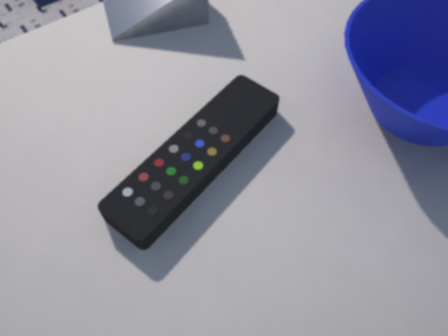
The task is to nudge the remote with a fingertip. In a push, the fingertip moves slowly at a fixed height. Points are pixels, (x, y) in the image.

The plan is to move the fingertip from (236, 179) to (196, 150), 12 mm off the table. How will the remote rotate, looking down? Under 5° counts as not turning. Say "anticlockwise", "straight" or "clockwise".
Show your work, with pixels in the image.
In the image, it goes mostly left.
The center of mass is at (197, 153).
The push's line passes through the center of mass.
Pushing left, through the center of mass, slides it with almost no turn.
Answer: straight
